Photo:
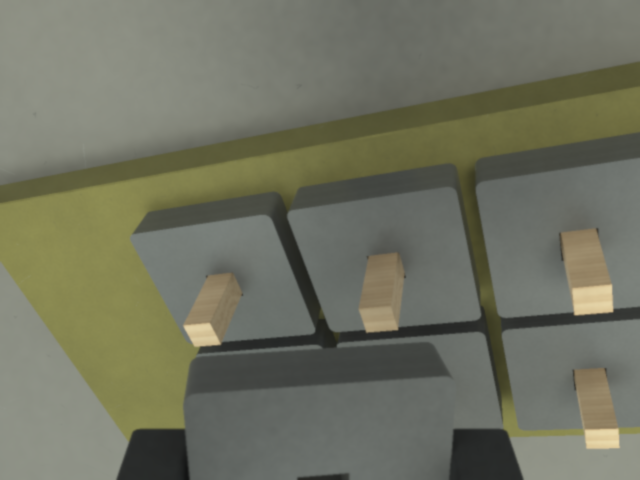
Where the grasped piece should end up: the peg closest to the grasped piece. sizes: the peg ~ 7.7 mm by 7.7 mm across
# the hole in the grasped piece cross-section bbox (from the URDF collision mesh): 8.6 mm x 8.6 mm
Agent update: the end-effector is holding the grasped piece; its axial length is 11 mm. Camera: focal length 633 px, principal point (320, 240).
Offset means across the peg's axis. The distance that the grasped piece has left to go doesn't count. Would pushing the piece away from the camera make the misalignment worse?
No
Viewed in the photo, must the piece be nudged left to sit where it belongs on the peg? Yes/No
No
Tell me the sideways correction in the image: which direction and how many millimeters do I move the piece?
Right, 7.6 mm
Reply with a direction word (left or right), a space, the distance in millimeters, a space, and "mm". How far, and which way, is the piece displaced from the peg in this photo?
left 7.6 mm
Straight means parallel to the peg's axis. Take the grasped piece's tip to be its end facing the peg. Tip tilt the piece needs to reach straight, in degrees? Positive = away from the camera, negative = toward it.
-19°
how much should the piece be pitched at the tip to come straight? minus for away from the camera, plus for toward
+19°
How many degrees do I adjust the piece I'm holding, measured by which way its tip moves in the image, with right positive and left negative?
15°
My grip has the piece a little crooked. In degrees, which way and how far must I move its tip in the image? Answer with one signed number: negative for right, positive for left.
-15°
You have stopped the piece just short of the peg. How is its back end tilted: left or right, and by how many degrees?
Right, 15°
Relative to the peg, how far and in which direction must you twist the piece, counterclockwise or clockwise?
Twist it 15° counterclockwise.
